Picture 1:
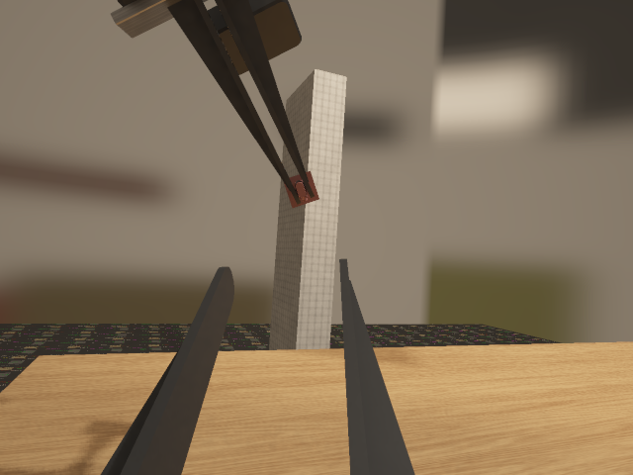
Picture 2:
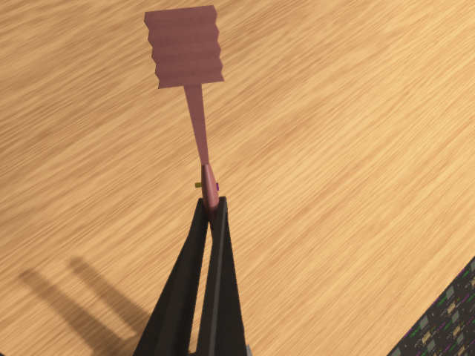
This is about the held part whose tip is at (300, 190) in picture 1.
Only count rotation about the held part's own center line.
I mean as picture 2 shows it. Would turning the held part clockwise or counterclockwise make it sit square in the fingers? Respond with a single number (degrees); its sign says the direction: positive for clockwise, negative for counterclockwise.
+7.6
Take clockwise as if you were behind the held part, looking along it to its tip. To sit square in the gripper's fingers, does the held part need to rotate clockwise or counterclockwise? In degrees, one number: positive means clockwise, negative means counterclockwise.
+7.6
